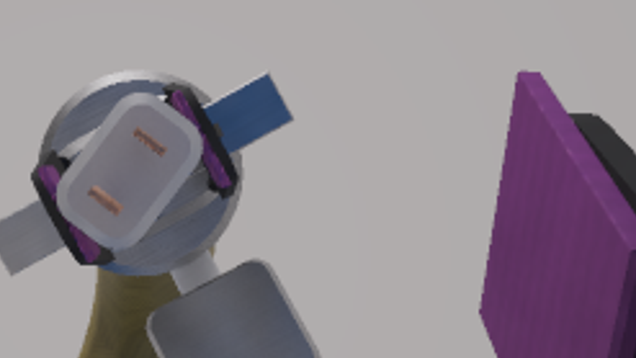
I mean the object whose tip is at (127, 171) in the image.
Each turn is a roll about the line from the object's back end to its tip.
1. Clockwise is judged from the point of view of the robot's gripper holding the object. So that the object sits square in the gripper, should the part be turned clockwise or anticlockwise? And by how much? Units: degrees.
24° anticlockwise

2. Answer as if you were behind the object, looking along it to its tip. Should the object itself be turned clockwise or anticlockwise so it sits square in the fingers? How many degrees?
24° anticlockwise

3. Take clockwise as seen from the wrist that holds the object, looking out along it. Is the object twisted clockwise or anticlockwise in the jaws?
clockwise
